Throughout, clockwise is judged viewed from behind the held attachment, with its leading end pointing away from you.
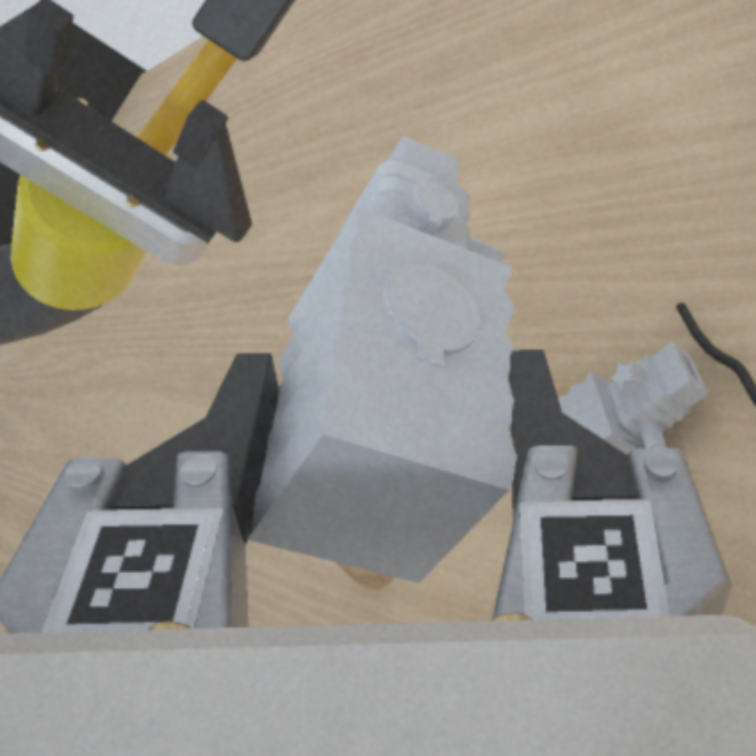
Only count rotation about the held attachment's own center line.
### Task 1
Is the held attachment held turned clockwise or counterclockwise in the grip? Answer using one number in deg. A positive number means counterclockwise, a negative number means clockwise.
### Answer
-29

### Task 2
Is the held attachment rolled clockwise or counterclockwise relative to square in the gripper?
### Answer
clockwise
